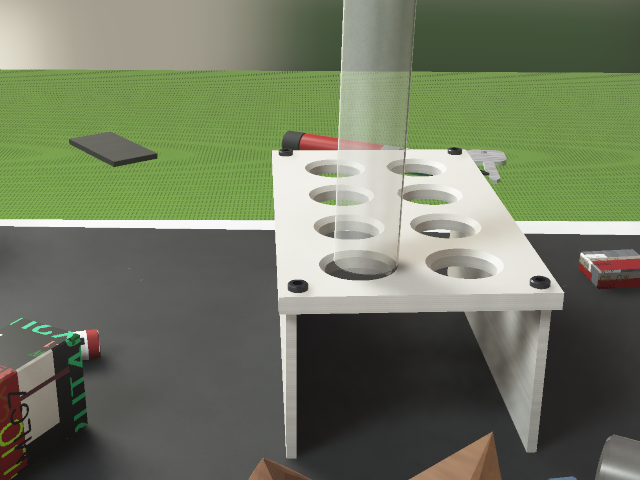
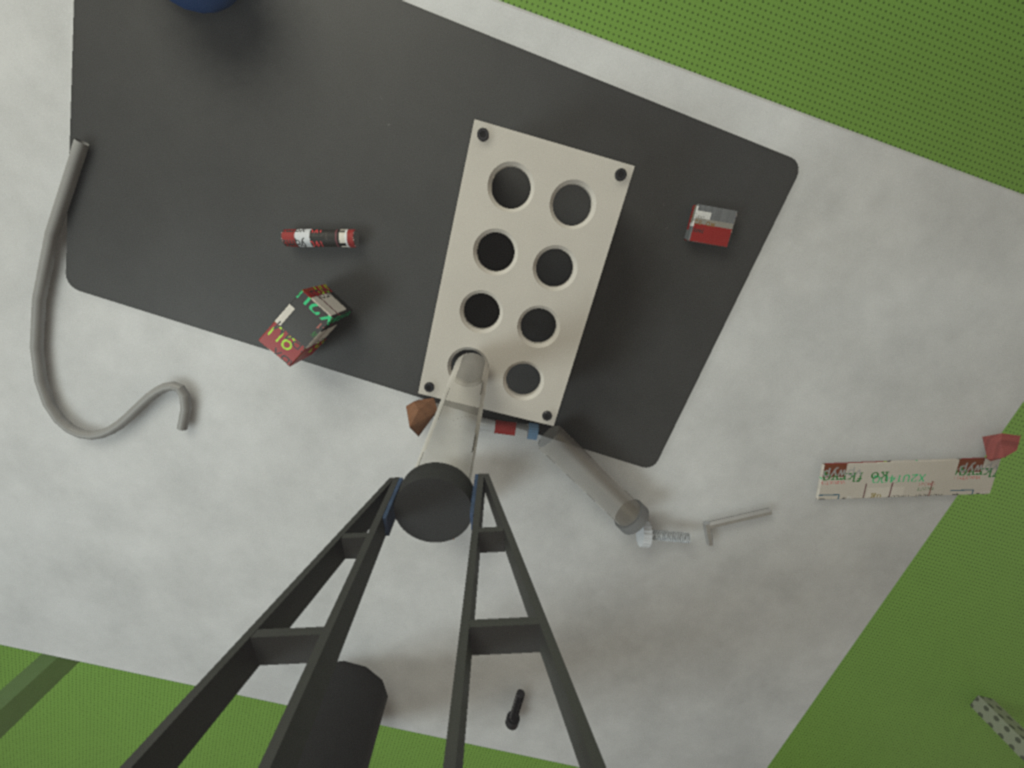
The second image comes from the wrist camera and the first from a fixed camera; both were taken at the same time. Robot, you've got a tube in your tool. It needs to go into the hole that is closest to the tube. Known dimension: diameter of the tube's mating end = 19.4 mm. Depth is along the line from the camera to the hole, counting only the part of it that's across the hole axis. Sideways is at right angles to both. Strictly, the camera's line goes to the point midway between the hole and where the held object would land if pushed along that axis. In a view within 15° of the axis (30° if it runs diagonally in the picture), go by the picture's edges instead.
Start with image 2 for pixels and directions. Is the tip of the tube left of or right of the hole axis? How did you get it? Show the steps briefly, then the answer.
Tip at x=471, y=369, hole at x=468, y=367
Gap along the axis ≈ 0.7 mm
Pushed straight in, it lands at x=472, y=368
Its miss has a component of 4.1 px right
Scale that way ≈ 1.79 px/mm
Offset = 4.1 / 1.79 = 2.3 mm
So: right
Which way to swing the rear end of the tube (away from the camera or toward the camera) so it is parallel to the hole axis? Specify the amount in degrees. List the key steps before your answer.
Tip at x=471, y=369
50 mm back along its center line: x=461, y=406
If it were straight, that would be at x=461, y=400
The difference has a component of 5.7 px away from the camera
At about 2.06 px/mm, that's 5.7 / 2.06 = 2.8 mm
Its rear end leans asin(2.8 / 50) = 3° that way, so its tip points toward the camera
So: toward, 3°
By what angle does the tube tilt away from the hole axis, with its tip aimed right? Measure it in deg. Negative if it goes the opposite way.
-1
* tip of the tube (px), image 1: x=365, y=262
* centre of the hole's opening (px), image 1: x=358, y=264
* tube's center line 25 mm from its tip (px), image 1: x=370, y=185
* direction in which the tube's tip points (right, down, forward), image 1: [-0.03, 0.91, 0.42]
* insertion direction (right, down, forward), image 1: [-0.01, 0.93, 0.37]
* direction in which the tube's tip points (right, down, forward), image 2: [0.00, -0.36, 0.93]
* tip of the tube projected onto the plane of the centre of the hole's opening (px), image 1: x=365, y=264
